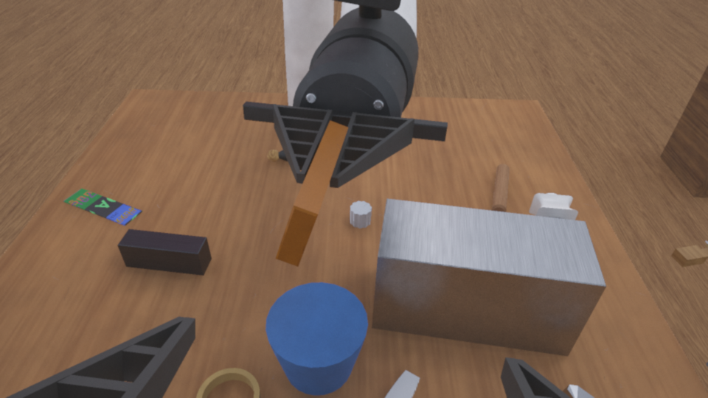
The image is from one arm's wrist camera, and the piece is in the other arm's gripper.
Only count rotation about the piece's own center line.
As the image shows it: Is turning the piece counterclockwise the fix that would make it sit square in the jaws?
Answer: Yes
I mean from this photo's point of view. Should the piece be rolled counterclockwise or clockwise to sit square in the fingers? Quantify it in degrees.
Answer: 17° counterclockwise
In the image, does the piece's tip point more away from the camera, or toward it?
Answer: Toward
